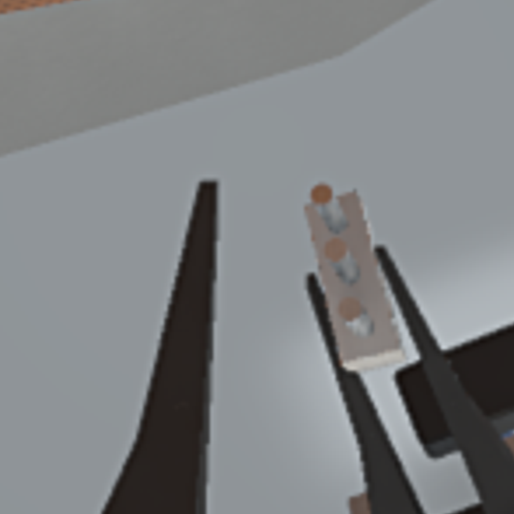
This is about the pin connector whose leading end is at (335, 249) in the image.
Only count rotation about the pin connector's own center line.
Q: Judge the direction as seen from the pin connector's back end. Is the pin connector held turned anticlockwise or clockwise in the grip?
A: Anticlockwise
